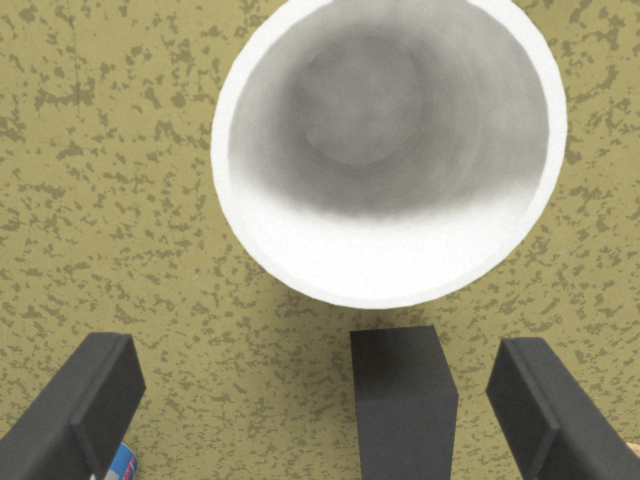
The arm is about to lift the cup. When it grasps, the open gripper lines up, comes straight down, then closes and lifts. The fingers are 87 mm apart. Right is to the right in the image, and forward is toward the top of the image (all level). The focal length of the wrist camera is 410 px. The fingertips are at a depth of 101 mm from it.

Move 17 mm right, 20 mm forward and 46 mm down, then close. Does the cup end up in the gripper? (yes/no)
yes
